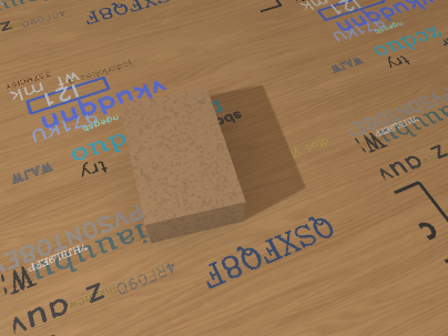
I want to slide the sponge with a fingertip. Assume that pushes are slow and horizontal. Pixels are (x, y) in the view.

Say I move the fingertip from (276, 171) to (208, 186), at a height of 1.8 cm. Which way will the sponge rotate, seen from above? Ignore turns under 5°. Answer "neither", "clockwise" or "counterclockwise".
clockwise
